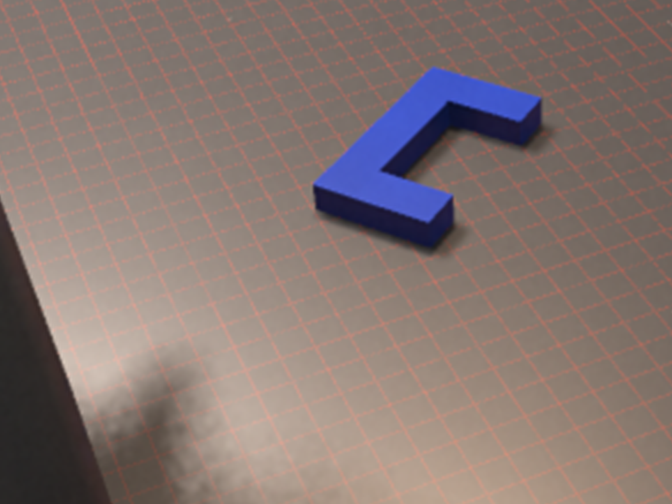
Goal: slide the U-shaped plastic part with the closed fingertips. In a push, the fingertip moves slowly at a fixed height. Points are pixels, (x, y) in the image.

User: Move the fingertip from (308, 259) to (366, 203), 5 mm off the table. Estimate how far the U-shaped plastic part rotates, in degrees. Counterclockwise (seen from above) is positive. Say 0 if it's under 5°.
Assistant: 0
